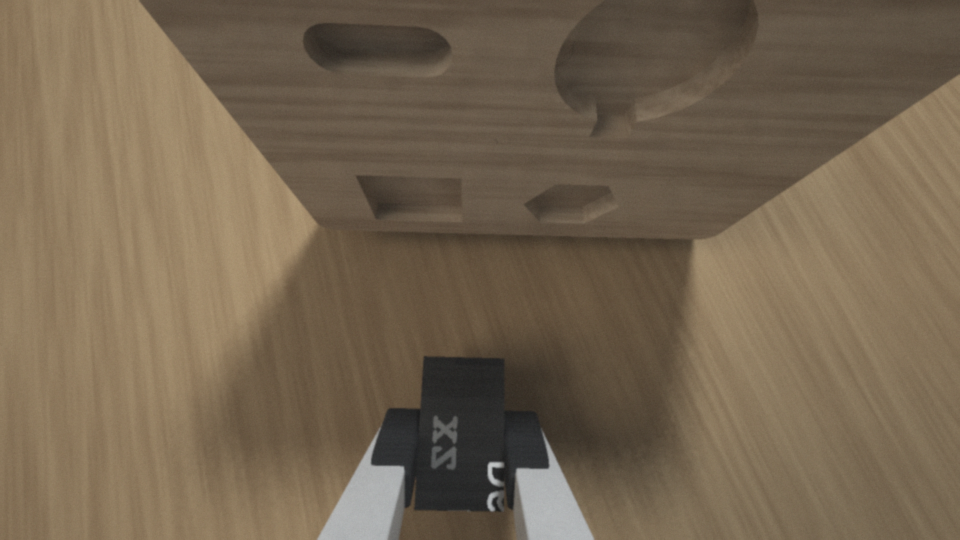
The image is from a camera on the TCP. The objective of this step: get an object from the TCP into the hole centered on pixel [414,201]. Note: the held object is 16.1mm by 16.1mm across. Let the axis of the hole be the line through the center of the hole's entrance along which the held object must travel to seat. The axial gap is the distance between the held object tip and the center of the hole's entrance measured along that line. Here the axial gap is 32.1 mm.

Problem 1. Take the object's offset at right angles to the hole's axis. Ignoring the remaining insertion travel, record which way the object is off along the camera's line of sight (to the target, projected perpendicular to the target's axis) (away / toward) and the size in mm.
Away, 11 mm
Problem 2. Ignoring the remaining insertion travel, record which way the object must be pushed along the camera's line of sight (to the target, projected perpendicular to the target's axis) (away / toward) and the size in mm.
Toward, 11 mm
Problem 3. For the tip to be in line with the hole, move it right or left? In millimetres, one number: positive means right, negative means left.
-12
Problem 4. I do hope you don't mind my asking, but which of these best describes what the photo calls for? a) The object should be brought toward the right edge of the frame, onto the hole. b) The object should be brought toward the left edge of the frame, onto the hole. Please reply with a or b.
b
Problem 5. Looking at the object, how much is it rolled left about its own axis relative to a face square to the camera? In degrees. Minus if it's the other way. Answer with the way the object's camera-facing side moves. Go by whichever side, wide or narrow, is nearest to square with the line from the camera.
0
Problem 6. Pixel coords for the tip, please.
(464, 360)
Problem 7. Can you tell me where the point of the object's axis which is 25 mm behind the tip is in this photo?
(459, 488)
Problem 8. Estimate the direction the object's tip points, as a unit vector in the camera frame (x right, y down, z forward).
[0.02, -0.96, 0.29]
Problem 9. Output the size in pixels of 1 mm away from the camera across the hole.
2.2
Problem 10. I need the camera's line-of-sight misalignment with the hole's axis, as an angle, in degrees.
63 degrees
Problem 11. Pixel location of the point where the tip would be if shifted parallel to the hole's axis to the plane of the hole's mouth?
(467, 224)
